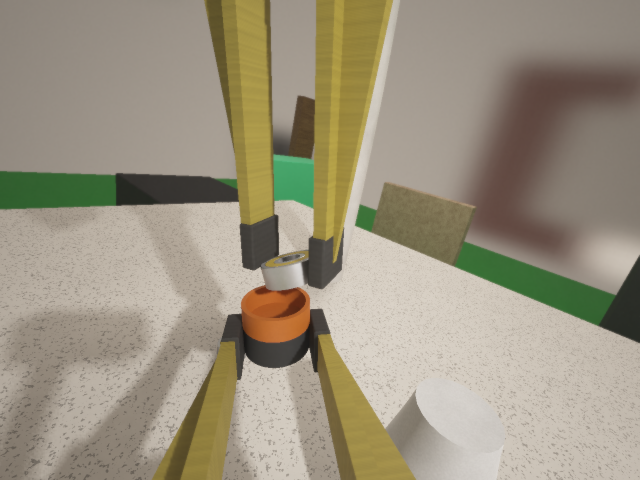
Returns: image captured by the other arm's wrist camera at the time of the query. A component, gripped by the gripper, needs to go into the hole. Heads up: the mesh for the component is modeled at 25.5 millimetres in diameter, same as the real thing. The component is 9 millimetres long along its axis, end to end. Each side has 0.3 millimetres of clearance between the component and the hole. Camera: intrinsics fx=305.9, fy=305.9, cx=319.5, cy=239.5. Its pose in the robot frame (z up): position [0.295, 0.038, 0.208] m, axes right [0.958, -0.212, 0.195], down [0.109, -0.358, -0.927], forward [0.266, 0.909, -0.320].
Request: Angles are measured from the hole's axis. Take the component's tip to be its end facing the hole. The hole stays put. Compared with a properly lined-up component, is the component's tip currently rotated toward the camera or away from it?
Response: The tip is rotated 13° toward the camera.
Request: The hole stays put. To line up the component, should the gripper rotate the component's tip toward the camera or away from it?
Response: Rotate the tip 13° away from the camera.
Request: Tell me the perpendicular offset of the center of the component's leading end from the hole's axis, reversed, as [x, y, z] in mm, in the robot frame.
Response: [-8.2, -1.5, -1.4]
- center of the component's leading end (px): (294,278)
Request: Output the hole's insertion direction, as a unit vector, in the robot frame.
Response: [0.17, 0.00, -0.98]
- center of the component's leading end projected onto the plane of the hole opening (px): (294,296)
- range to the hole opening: 13.8 cm
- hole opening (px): (276,300)
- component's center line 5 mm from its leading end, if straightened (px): (294,268)
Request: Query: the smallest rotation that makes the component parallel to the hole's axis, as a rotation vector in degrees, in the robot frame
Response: [13, 12, 2]
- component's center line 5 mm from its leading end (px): (291,267)
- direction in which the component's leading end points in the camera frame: [0.22, 0.96, 0.17]
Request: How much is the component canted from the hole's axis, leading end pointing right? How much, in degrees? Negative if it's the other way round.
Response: +13
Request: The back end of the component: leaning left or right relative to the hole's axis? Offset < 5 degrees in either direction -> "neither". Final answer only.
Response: left
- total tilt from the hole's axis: 18 degrees
